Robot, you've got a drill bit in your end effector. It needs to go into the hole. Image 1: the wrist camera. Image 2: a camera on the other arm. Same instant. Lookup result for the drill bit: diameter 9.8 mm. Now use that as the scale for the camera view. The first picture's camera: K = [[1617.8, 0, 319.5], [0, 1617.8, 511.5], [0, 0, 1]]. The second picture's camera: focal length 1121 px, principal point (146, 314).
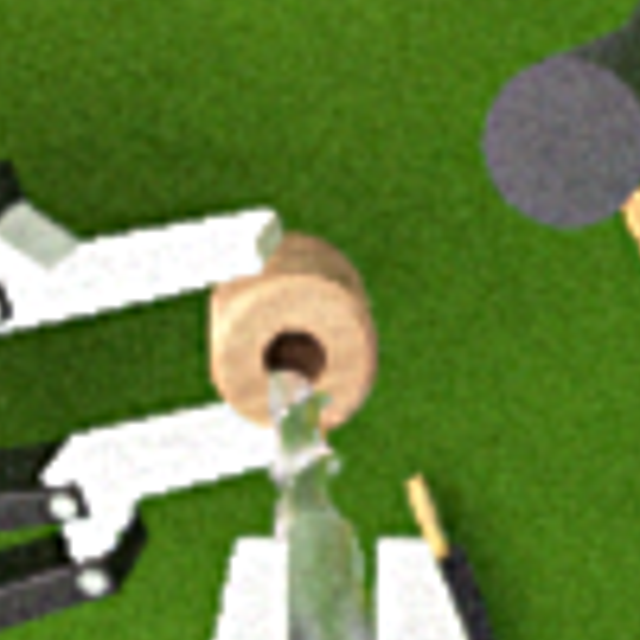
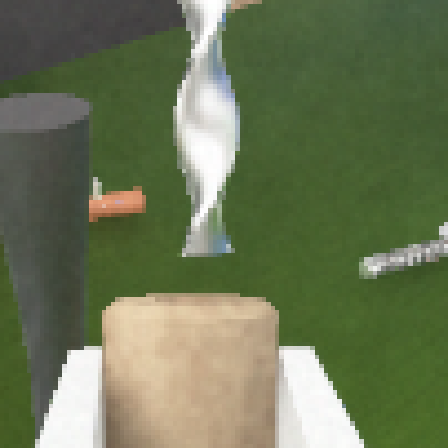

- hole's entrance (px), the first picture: (294, 359)
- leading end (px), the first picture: (298, 390)
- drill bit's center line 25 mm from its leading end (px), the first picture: (305, 448)
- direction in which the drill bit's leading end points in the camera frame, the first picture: [-0.05, -0.39, 0.92]
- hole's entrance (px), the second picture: (189, 300)
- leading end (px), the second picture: (206, 253)
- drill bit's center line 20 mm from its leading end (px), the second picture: (206, 120)
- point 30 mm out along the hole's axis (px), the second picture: (188, 101)
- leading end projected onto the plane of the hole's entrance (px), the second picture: (206, 300)
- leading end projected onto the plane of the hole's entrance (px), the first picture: (296, 375)
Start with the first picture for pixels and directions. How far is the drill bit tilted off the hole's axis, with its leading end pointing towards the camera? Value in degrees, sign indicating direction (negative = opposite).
0
